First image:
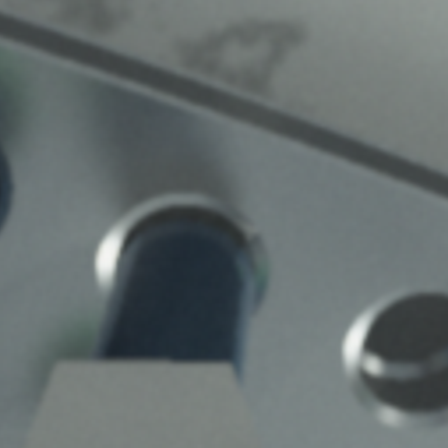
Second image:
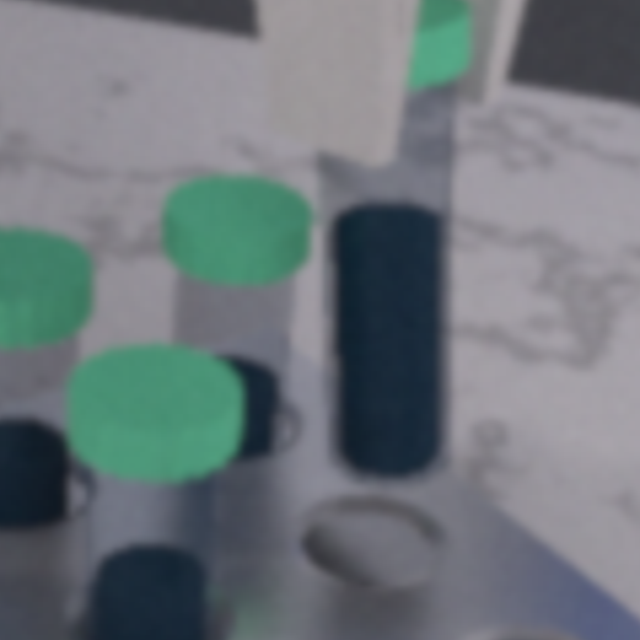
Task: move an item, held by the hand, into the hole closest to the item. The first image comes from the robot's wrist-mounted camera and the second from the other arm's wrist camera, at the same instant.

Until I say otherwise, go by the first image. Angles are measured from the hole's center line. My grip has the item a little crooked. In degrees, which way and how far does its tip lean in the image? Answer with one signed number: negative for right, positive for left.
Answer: -6°
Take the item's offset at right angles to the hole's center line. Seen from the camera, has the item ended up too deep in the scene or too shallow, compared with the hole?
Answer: Too shallow
